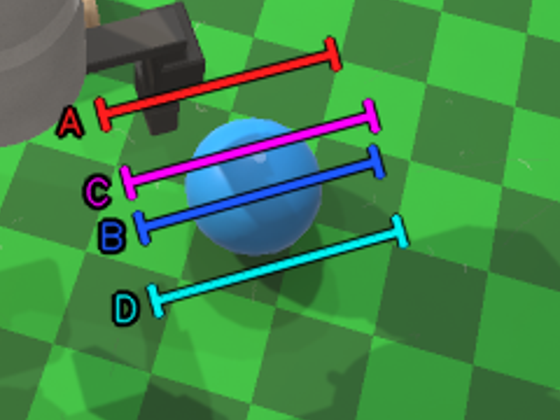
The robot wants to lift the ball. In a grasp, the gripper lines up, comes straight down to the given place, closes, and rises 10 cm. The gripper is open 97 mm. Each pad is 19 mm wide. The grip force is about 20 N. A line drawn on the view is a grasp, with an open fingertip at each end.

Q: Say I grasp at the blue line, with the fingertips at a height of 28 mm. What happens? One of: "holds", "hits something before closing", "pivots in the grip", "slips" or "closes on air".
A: holds
